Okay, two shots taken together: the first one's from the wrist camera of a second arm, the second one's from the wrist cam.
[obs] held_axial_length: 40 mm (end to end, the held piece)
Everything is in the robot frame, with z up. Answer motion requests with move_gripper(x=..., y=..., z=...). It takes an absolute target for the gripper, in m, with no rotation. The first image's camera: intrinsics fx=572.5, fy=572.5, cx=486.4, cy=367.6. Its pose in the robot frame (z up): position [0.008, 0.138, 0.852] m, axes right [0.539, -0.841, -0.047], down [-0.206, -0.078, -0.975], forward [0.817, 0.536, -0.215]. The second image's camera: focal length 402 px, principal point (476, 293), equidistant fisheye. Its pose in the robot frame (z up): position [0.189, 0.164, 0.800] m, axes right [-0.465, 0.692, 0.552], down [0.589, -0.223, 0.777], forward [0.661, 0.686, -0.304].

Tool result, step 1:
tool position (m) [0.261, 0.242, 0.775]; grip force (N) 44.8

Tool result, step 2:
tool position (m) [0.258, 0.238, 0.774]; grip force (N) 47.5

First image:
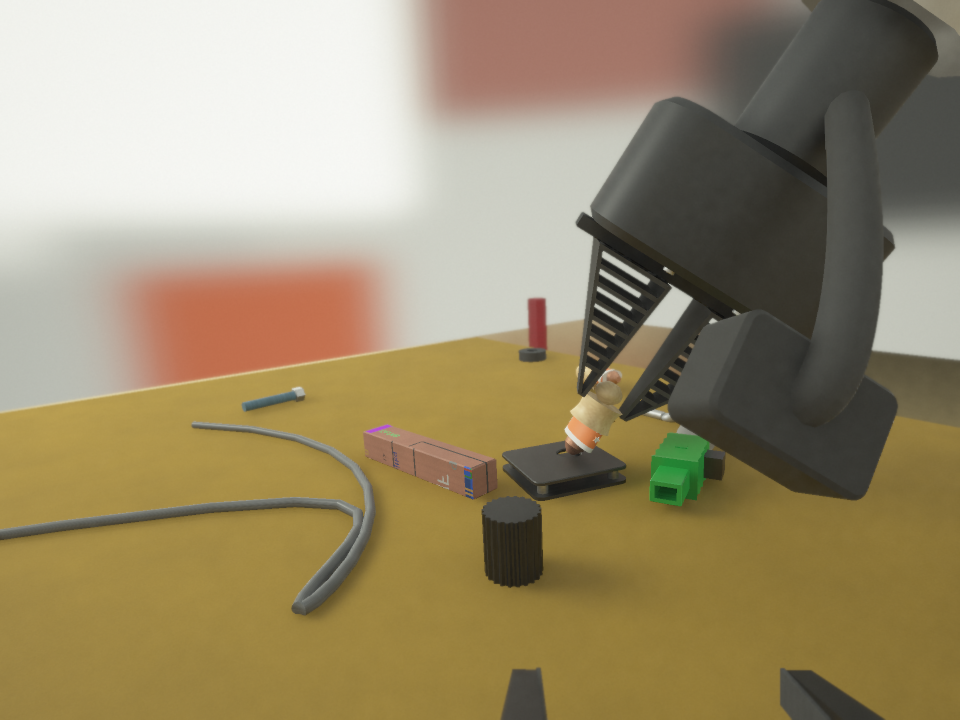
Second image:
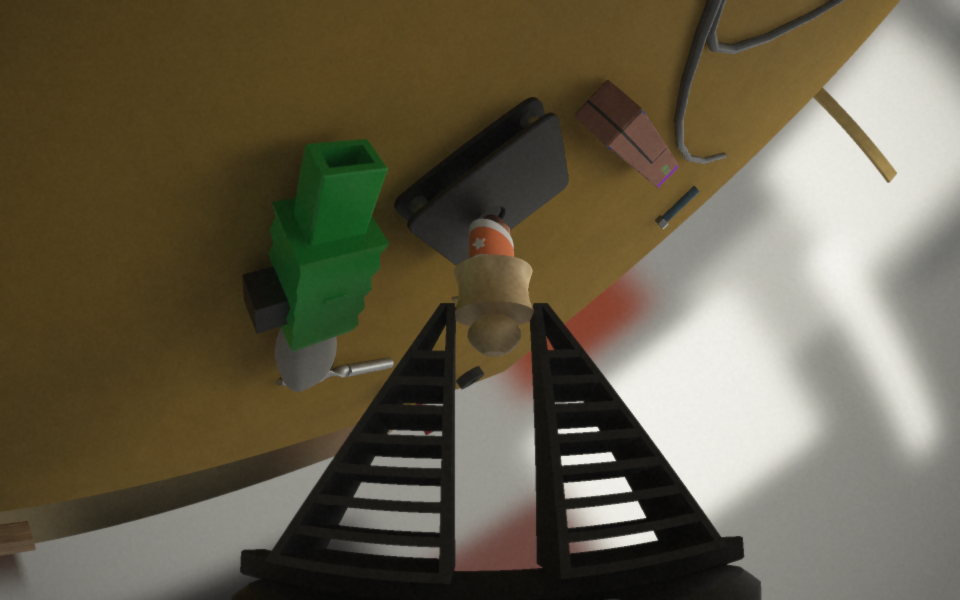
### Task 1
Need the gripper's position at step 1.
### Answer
[0.261, 0.242, 0.775]
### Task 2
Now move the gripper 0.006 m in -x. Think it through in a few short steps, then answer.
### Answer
Now at [0.258, 0.238, 0.774]
Move by [-0.006, 0.000, 0.000]
x: 0.258 - 0.006 = 0.252
y: 0.238 + 0.000 = 0.238
z: 0.774 + 0.000 = 0.774
=> move_gripper(x=0.252, y=0.238, z=0.774)
